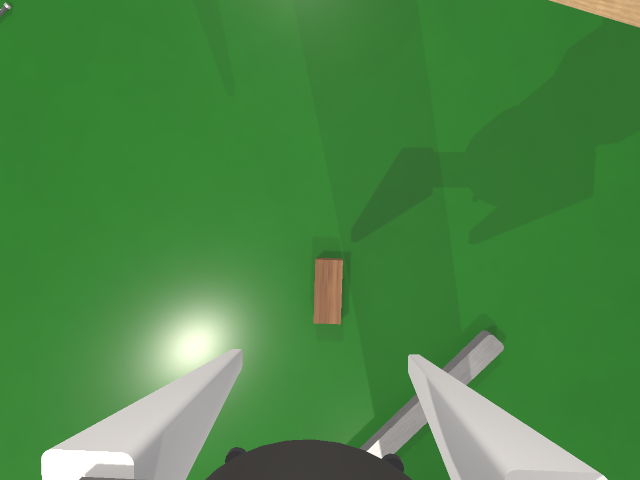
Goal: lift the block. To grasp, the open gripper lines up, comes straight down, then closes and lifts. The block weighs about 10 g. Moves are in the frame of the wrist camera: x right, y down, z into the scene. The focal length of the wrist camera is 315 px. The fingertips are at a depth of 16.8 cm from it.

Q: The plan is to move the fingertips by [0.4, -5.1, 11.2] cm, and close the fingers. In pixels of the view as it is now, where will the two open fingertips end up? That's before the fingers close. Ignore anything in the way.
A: [278, 253] and [377, 255]

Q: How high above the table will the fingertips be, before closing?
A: 0.5 cm

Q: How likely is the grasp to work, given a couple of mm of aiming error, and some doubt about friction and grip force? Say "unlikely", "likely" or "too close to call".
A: too close to call
